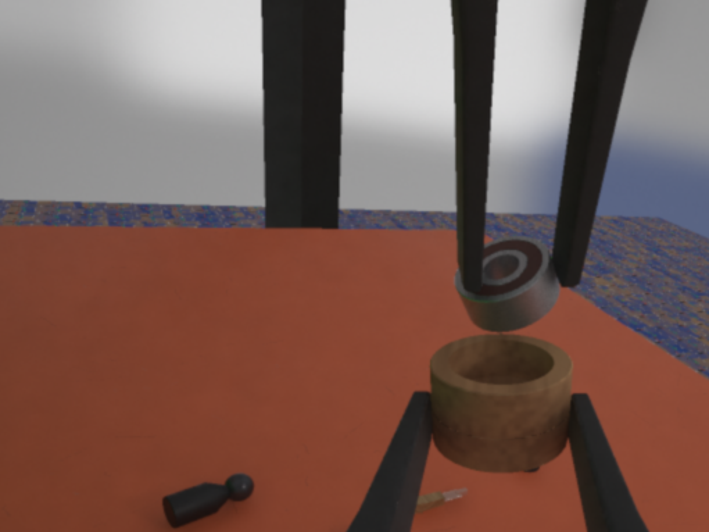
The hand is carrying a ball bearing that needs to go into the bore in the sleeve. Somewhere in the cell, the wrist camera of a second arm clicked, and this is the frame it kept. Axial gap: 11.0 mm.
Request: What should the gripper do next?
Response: Tilt the ball bearing's back end 17° right and 22° away from the camera, pivoting on its leading end. Shift the ball bearing 3.0 mm left and 21.5 mm toward the camera. Then push it straight in.
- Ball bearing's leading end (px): [512, 297]
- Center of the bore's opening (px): [501, 360]
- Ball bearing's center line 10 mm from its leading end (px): [503, 272]
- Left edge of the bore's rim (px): [448, 359]
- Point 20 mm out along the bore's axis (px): [502, 292]
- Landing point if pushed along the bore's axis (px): [512, 331]
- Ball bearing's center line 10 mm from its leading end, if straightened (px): [513, 265]
